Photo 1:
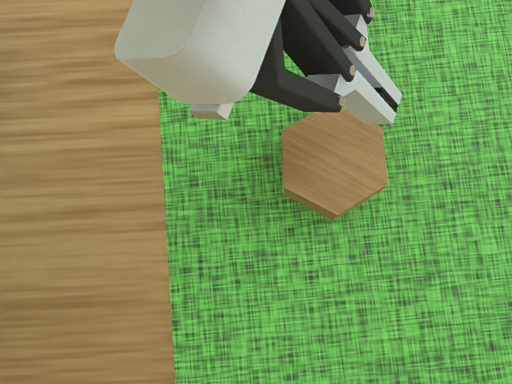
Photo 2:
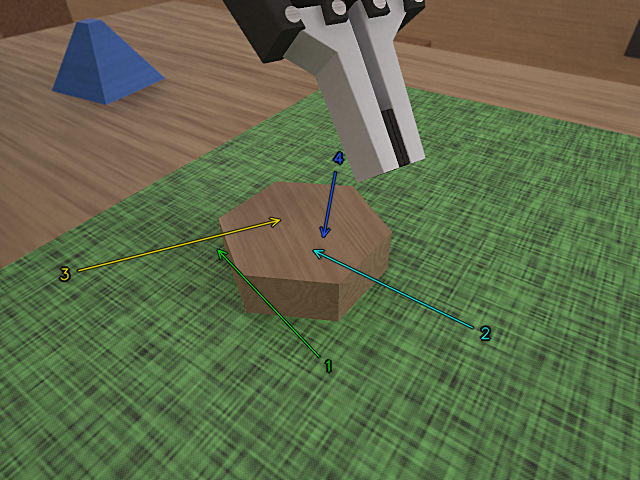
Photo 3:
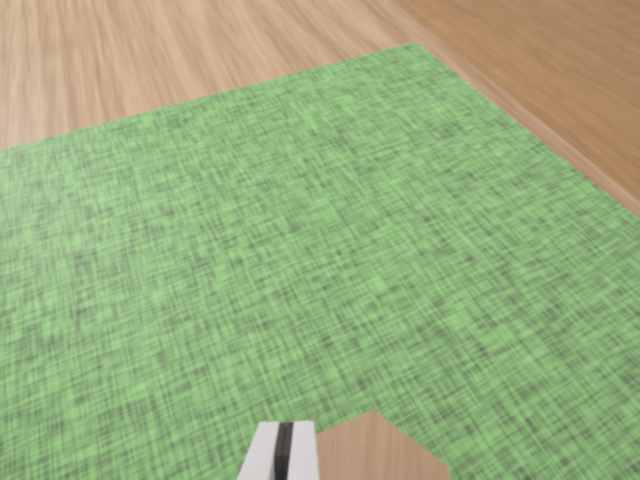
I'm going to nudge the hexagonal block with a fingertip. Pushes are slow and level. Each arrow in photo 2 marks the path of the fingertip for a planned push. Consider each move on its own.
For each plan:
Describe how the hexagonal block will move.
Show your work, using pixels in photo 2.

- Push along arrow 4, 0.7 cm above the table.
Center of mass: [304, 244]
Path: [335, 172] to [323, 236]
Looking along the push, its line passes 0.6 cm left of the center of mass.
Pushing on the left turns it clockwise.
Answer: It slides, and turns clockwise by about 10° (seen from above).

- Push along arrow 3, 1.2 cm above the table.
Center of mass: [304, 244]
Path: [78, 270] to [279, 220]
Looking along the push, its line passes 1.4 cm left of the center of mass.
Pushing on the left turns it clockwise.
Answer: It slides, and turns clockwise by about 20° (seen from above).
